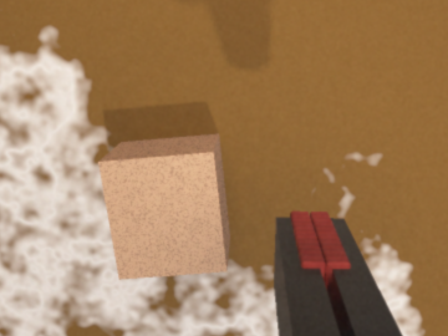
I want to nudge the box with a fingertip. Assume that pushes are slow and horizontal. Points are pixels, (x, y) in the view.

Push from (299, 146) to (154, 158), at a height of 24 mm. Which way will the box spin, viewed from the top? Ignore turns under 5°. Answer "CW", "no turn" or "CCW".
CCW
